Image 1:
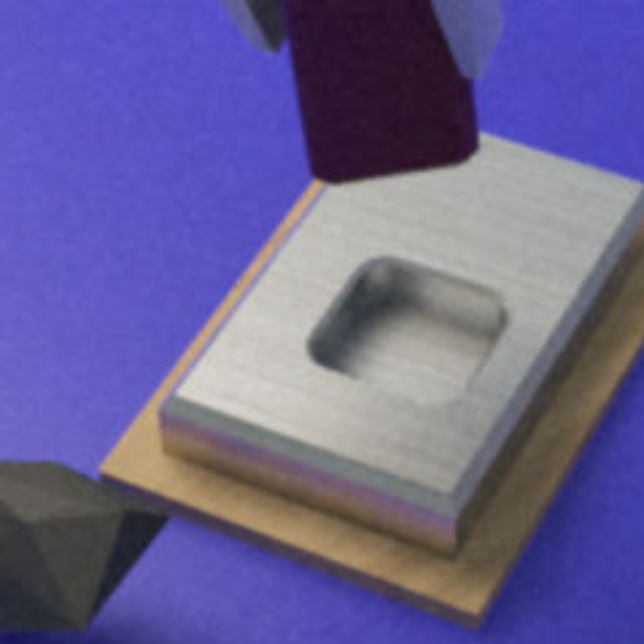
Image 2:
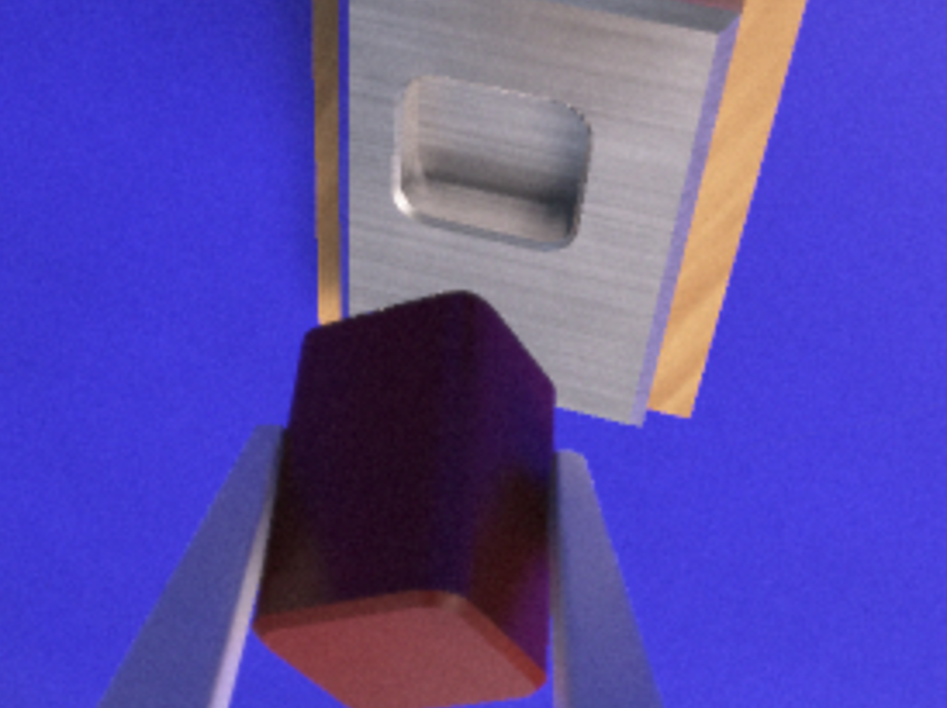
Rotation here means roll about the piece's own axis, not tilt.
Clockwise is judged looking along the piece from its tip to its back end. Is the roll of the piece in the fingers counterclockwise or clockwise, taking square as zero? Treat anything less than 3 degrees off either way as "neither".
Clockwise

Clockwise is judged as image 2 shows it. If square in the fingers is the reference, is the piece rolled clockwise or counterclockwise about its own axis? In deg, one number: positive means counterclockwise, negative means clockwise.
+31
